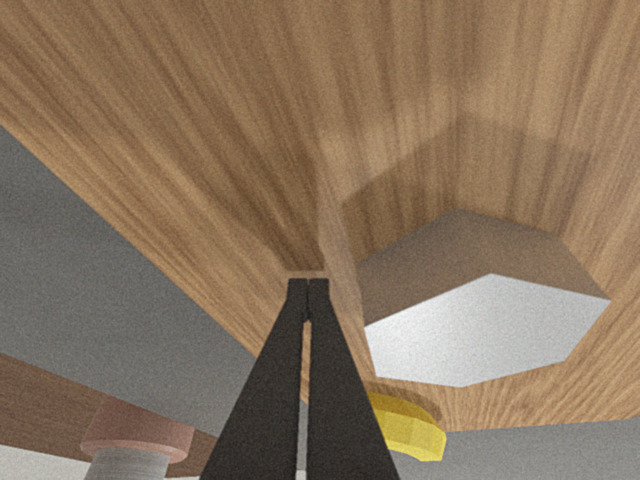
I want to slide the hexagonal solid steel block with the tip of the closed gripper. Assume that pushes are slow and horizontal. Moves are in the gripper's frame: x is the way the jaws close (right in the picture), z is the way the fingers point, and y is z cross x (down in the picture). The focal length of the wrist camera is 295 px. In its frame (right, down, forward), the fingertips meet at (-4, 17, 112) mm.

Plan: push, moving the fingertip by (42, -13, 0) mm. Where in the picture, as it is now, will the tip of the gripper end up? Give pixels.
(429, 262)

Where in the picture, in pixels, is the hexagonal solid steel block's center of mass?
(458, 311)

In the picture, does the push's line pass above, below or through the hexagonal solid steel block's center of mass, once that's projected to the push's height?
Above it

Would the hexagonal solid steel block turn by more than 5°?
Yes
